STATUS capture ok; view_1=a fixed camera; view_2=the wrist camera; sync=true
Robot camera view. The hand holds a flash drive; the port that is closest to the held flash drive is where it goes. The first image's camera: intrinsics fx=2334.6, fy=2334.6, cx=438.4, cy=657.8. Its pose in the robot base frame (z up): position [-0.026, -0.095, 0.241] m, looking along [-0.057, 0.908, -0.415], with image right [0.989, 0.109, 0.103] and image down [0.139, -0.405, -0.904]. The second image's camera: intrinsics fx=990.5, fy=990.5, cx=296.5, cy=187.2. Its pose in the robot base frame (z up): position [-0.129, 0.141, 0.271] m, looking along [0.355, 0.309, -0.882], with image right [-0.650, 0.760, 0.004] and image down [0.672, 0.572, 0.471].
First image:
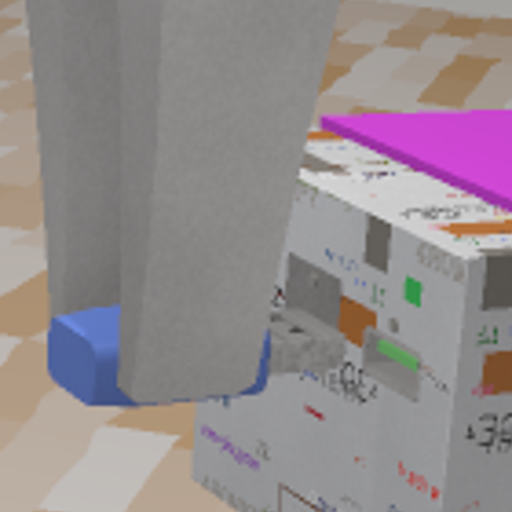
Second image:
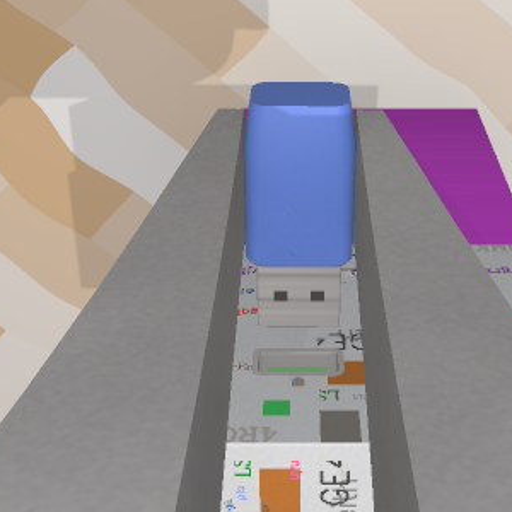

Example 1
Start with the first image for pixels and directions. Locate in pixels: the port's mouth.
[391, 363]
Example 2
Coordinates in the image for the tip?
[321, 337]
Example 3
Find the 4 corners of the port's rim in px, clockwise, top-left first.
[368, 331], [419, 359], [415, 396], [364, 367]
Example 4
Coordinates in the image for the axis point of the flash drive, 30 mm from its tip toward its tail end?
[115, 357]
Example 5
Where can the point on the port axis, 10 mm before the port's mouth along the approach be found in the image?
[328, 369]
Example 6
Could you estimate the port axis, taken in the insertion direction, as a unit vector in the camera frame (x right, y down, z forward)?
[0.82, -0.16, 0.54]
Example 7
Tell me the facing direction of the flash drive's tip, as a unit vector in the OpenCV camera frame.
[0.82, -0.16, 0.54]
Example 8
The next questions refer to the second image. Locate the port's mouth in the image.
[298, 361]
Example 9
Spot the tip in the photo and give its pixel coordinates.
[298, 319]
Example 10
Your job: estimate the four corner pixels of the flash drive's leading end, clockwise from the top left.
[258, 310], [338, 310], [339, 328], [257, 328]
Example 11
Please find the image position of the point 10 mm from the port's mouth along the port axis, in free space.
[298, 309]
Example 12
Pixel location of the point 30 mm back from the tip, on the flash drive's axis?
[299, 135]
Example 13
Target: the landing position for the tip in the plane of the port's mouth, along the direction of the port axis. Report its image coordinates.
[298, 380]
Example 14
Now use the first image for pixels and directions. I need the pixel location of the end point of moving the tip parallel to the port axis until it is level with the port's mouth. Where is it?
[394, 330]
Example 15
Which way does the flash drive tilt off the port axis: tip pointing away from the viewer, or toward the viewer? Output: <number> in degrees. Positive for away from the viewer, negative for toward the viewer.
0
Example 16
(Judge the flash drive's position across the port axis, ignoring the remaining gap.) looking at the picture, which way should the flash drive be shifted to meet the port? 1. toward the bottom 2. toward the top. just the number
1
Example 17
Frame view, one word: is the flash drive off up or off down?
up
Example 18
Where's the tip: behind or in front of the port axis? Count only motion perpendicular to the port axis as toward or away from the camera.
In front
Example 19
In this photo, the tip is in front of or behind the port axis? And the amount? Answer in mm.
In front, 1.6 mm
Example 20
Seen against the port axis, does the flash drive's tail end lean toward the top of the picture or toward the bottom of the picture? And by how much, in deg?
0 deg
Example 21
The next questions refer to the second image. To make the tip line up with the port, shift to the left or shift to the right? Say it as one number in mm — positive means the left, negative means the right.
0.0
